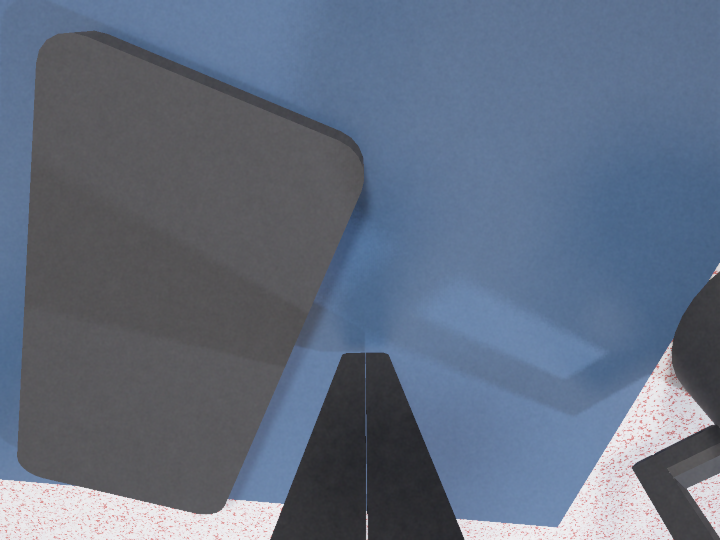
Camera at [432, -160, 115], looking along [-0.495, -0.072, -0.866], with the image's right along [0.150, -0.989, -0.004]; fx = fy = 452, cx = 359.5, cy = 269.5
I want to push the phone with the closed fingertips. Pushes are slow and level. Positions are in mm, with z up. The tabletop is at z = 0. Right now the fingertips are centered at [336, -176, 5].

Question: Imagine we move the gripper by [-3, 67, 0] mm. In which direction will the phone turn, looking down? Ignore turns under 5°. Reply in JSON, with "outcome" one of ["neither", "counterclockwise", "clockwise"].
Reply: {"outcome": "neither"}

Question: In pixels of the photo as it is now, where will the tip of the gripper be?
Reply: [150, 343]

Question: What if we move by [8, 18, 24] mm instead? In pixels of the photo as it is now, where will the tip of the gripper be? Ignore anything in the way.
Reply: [300, 391]

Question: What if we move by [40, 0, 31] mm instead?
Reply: [395, 318]
